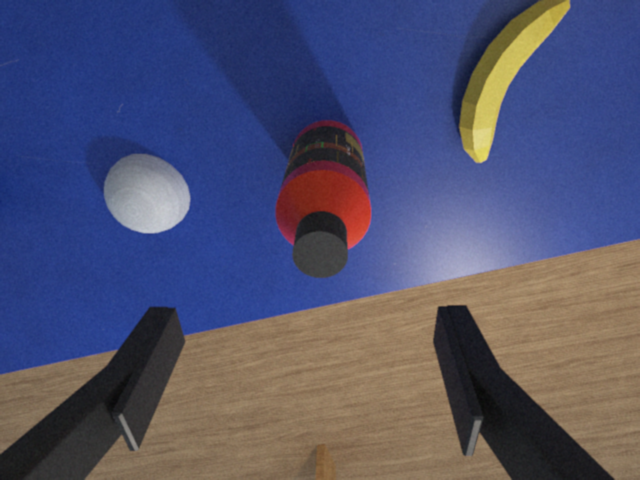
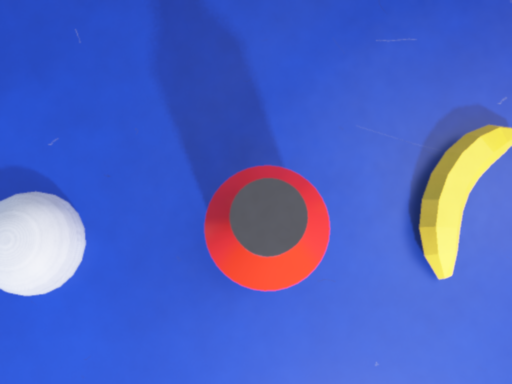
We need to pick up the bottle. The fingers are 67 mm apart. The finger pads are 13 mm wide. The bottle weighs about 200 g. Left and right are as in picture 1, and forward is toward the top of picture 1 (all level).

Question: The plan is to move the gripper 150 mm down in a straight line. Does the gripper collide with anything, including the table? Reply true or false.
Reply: false
